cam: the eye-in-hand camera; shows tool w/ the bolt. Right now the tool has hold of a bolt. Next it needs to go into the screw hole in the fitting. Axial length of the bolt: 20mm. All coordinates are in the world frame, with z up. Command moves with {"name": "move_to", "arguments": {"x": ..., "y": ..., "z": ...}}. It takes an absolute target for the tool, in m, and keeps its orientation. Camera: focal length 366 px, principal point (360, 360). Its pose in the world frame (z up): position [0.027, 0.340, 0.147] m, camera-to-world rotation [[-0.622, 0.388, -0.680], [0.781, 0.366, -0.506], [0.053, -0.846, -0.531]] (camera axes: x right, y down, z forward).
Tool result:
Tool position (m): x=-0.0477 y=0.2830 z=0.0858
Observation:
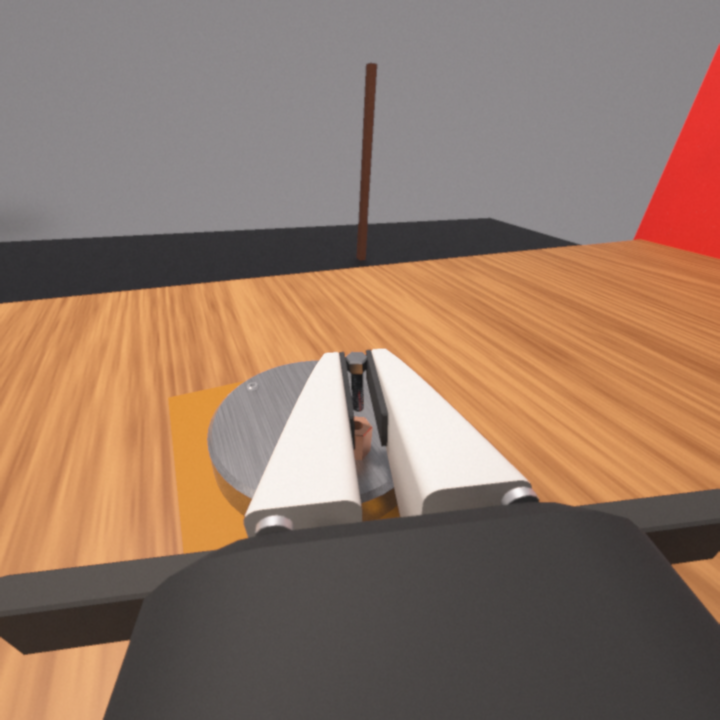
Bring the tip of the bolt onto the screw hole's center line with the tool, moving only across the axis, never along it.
{"name": "move_to", "arguments": {"x": -0.0476, "y": 0.2828, "z": 0.0858}}
